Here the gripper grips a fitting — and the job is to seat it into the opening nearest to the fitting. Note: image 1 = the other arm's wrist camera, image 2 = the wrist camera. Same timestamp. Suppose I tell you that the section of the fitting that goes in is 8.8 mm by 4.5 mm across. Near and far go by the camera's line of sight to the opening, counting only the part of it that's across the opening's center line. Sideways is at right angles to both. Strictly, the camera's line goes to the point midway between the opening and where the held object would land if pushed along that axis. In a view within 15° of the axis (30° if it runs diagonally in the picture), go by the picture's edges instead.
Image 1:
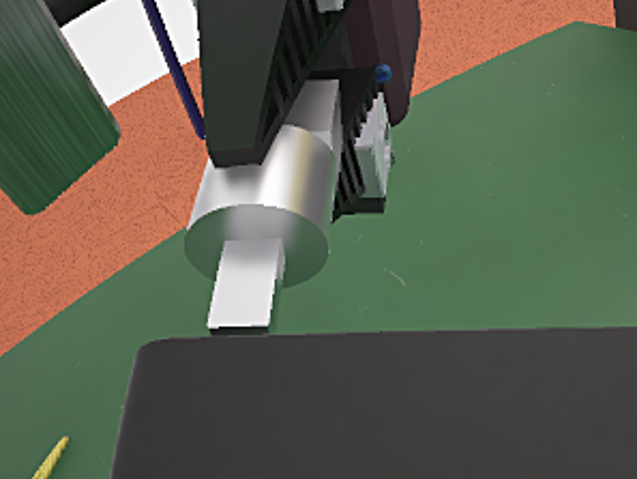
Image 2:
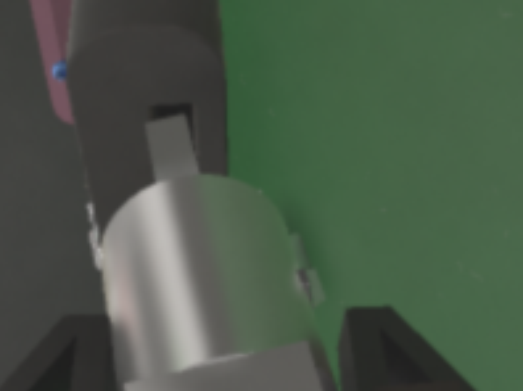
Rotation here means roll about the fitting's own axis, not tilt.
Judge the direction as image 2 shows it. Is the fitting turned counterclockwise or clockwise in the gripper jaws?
counterclockwise

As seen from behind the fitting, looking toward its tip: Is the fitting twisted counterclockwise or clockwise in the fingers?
counterclockwise

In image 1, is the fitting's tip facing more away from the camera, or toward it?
toward
